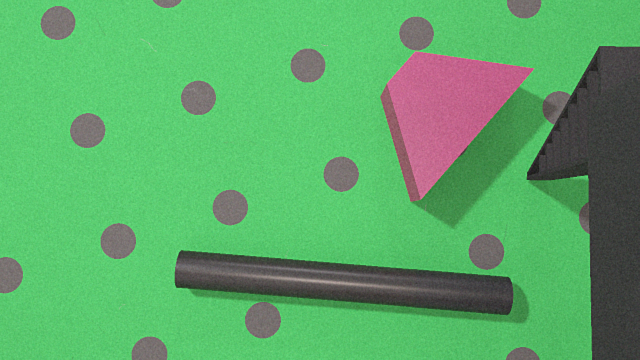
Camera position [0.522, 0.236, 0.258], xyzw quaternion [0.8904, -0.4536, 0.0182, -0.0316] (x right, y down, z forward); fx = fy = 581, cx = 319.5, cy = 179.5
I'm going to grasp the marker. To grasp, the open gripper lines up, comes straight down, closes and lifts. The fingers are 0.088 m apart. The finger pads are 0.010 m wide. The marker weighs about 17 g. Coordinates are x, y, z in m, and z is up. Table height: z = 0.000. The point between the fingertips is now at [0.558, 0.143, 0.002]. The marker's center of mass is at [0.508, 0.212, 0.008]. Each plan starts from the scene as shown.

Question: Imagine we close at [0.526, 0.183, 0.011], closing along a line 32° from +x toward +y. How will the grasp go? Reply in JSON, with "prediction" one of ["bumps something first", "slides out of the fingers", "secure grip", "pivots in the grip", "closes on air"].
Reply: {"prediction": "bumps something first"}

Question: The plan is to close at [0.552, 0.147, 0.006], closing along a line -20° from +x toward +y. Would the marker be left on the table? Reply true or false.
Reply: true

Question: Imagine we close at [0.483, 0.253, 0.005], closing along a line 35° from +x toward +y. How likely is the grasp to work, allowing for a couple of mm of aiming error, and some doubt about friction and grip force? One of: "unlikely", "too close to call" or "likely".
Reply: likely

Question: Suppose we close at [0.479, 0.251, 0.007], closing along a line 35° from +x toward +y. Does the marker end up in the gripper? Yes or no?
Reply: Yes

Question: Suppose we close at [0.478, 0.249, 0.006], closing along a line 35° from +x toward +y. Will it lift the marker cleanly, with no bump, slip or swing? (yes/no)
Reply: yes

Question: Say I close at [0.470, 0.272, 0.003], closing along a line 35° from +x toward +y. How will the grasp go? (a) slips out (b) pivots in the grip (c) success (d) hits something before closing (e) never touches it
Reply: c
